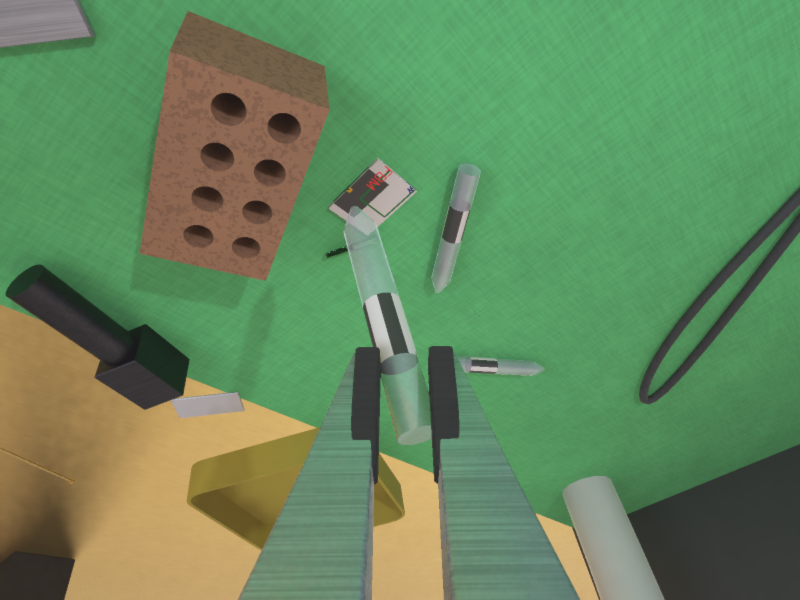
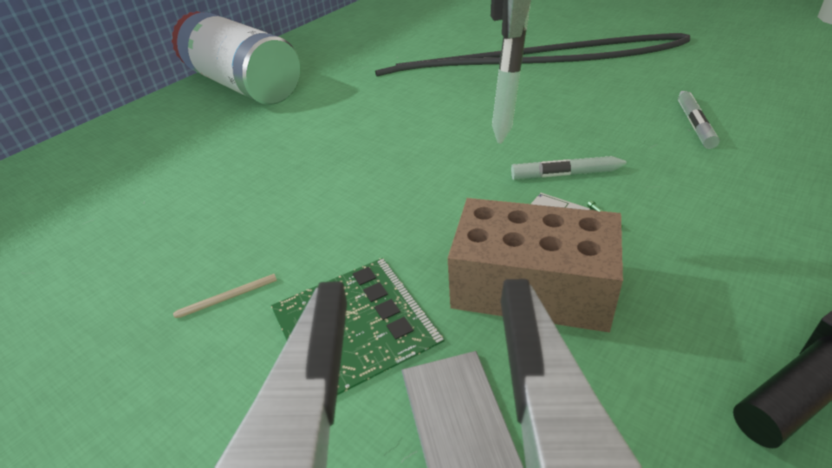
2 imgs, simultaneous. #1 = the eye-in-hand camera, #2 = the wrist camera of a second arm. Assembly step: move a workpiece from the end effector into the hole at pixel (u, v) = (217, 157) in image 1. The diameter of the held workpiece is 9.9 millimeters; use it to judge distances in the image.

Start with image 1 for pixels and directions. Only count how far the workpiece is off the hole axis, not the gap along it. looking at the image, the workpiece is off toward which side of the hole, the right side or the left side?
the right side
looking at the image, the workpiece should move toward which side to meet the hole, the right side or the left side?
the left side
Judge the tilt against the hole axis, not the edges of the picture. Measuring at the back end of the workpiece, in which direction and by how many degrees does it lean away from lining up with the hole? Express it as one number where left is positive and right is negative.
-7°
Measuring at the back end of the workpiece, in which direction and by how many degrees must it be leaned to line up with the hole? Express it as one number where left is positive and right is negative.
+7°
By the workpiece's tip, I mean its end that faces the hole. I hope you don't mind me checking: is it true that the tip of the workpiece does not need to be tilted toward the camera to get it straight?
Yes
